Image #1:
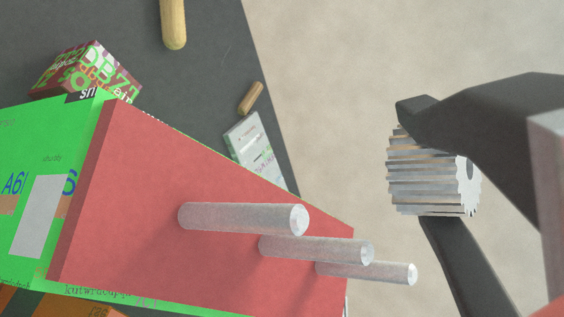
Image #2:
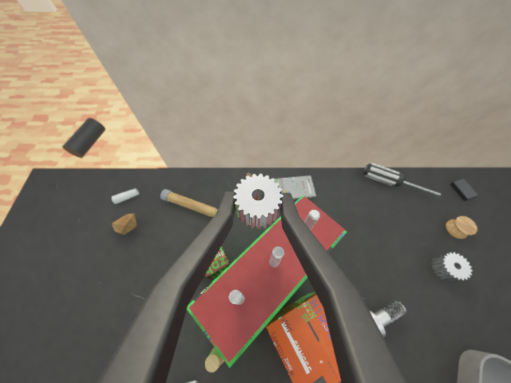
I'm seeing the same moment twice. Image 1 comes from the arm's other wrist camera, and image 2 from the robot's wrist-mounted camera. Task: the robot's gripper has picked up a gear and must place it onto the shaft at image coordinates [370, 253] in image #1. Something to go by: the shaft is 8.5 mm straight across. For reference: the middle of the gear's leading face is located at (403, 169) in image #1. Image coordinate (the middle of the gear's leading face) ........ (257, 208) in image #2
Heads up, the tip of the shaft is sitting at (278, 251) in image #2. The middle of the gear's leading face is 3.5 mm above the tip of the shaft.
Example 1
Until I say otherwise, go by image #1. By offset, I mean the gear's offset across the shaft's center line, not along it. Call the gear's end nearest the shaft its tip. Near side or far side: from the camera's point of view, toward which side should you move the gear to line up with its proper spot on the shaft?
Near side
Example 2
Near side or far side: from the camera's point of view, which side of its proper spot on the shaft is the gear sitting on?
Far side
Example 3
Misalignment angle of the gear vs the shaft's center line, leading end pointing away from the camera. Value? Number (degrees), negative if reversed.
0
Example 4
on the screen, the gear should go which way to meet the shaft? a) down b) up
a
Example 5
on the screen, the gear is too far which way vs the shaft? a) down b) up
b
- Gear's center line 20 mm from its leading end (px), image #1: (461, 167)
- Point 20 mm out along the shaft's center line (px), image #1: (431, 258)
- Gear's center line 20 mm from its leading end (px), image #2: (258, 196)
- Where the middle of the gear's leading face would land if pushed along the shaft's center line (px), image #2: (257, 210)
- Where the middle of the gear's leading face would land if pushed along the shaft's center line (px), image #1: (394, 169)
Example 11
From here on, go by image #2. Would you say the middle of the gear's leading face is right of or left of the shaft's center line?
Left
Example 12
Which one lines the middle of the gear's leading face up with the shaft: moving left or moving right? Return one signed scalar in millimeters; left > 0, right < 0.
-20.0
